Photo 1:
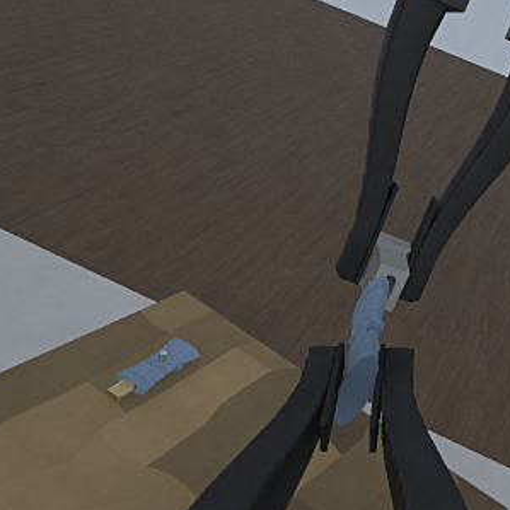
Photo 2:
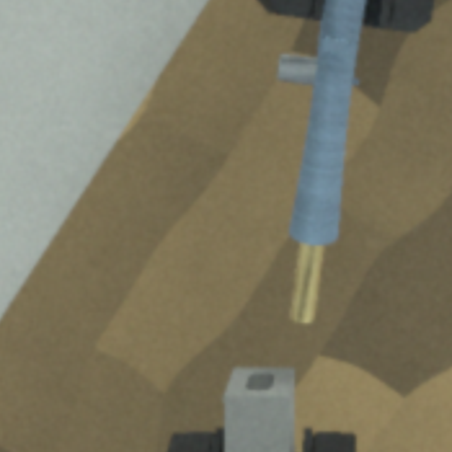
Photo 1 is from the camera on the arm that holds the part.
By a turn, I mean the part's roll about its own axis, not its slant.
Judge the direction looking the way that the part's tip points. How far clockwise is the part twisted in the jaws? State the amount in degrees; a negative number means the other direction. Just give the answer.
+24.2
